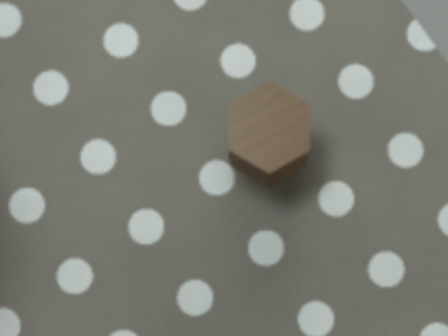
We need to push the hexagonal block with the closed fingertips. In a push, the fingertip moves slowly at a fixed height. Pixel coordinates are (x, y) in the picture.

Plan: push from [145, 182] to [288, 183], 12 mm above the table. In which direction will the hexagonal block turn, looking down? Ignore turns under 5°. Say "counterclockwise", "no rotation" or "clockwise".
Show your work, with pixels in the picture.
In the picture, it goes mostly right.
The center of mass is at [268, 135].
The push's line passes below the center of mass.
Pushing right, below the center of mass, turns it counterclockwise.
Answer: counterclockwise
